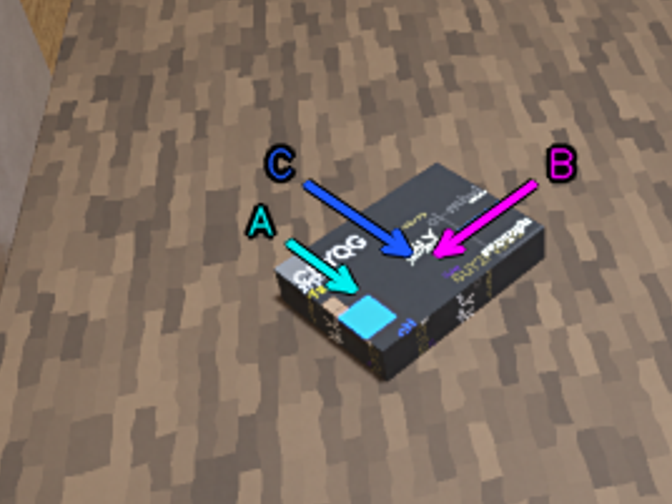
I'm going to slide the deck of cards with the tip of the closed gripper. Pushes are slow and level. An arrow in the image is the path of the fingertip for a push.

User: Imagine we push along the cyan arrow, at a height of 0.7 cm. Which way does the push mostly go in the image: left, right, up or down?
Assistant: right

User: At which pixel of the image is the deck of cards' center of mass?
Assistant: [414, 263]

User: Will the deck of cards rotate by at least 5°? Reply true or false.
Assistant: true
